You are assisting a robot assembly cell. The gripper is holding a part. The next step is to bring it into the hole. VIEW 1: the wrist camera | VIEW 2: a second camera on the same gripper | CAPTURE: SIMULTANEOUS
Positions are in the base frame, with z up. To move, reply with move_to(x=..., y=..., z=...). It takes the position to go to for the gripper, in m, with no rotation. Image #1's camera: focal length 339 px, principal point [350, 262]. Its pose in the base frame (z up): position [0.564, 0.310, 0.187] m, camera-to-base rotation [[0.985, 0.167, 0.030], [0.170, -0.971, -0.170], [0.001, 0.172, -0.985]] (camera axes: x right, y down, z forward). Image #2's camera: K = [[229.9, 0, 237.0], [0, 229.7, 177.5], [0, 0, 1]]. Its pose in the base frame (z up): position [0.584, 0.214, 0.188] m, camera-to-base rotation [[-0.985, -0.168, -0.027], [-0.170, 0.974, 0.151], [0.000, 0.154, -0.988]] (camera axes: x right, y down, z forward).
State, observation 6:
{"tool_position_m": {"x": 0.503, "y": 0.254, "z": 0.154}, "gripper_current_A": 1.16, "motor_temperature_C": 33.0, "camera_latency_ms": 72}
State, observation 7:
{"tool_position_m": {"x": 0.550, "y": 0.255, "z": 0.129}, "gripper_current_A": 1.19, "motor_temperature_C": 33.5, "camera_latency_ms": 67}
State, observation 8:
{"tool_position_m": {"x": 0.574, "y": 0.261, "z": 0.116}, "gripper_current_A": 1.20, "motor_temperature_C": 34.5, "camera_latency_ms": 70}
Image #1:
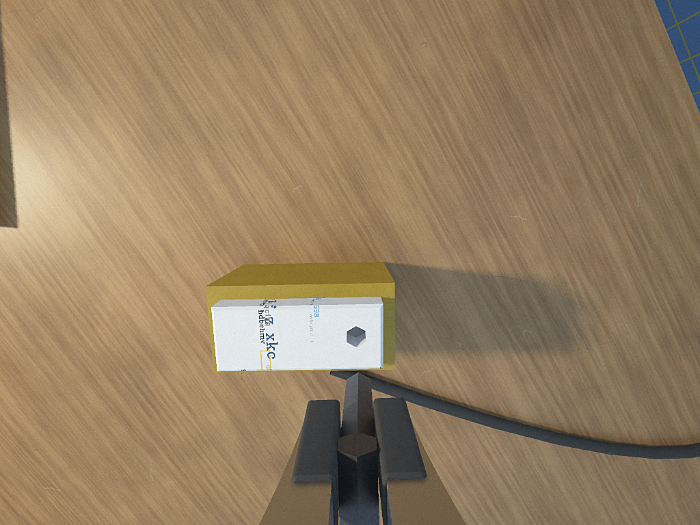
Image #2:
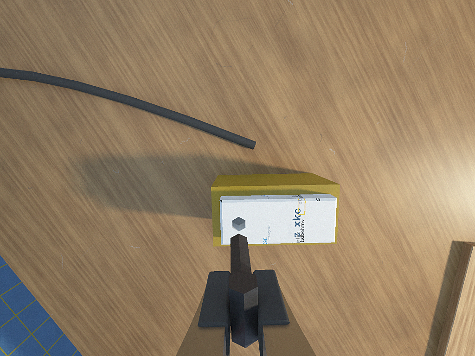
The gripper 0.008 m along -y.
move_to(x=0.574, y=0.253, z=0.116)

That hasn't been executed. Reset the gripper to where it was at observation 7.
move_to(x=0.550, y=0.255, z=0.129)

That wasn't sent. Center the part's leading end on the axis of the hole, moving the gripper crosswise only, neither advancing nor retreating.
move_to(x=0.573, y=0.264, z=0.116)
